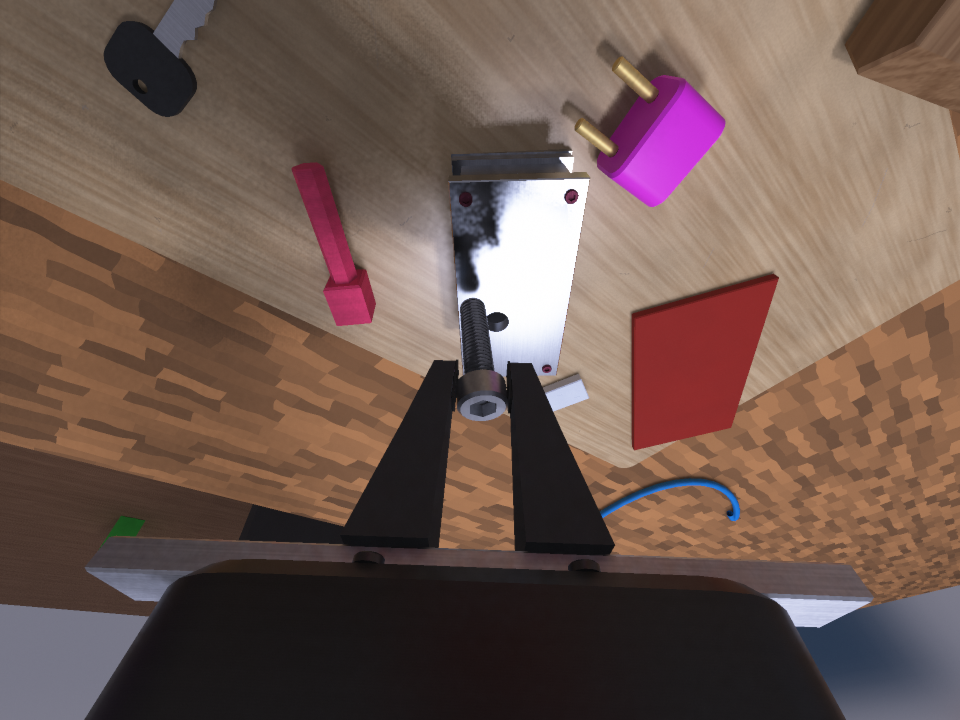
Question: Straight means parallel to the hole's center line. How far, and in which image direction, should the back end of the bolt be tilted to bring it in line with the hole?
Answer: 4° to the left

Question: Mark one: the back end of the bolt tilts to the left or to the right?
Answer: right

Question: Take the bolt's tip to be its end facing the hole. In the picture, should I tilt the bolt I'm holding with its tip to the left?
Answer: No

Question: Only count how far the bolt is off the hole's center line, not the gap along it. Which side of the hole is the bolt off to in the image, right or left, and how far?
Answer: Left, 9.5 mm

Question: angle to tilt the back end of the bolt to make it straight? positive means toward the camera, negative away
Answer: +6°

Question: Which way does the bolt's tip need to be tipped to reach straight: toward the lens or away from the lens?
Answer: Away from the lens, by 6°.

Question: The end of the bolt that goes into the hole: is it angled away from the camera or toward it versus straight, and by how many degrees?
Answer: Toward the camera, 6°

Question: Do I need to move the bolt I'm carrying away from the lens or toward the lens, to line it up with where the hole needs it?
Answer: I need to move it away from the lens.

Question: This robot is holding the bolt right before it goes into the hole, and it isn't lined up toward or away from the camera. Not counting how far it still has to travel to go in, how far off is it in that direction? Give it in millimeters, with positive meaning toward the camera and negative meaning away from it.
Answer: +14.3 mm
